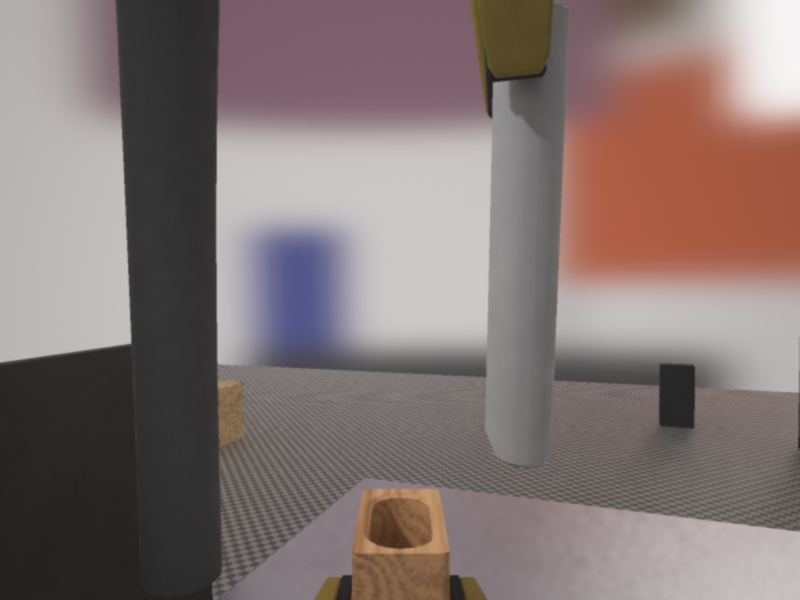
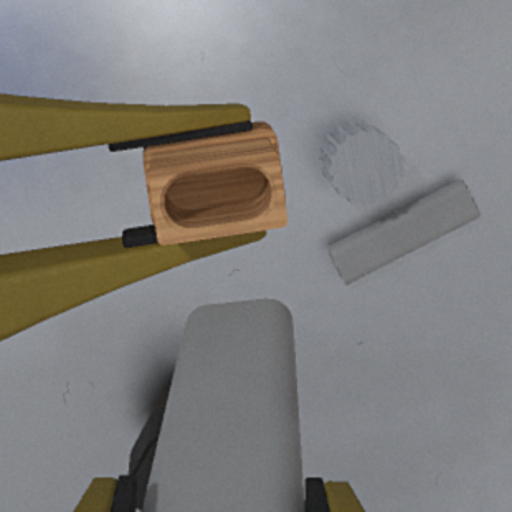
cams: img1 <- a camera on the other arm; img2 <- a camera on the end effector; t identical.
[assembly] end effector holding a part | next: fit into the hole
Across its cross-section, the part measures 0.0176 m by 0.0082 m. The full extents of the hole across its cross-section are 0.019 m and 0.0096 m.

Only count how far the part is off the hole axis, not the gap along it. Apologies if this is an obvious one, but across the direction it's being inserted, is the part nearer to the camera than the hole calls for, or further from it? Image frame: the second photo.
further
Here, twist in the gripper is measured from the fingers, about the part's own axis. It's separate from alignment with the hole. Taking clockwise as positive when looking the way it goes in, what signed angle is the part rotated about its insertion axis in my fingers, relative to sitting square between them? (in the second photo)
-8°
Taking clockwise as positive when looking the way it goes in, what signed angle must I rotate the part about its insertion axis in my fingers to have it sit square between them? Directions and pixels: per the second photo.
8°
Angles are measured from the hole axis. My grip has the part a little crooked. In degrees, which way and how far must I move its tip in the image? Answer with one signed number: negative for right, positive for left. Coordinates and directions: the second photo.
6°
